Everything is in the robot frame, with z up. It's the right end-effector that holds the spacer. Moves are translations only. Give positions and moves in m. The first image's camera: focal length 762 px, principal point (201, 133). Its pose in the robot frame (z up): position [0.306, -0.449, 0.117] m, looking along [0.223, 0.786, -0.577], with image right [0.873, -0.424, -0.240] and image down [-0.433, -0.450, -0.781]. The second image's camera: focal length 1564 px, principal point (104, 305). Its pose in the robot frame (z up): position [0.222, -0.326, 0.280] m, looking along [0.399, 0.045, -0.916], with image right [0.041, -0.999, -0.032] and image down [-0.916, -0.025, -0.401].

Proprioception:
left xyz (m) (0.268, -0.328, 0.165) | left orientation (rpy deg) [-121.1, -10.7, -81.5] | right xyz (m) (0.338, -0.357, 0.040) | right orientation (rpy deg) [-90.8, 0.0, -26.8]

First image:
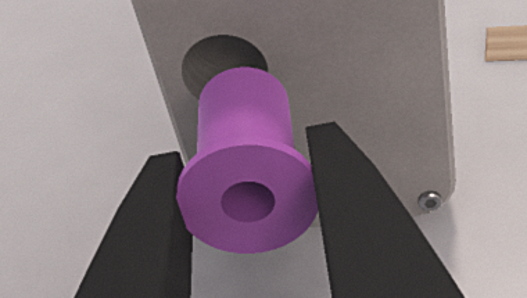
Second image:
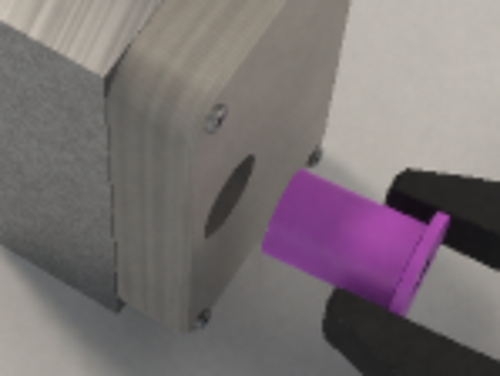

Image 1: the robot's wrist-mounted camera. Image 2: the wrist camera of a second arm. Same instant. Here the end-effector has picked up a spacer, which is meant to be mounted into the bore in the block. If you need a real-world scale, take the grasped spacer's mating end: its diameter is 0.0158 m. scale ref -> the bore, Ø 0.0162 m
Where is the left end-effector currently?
(0.268, -0.328, 0.165)
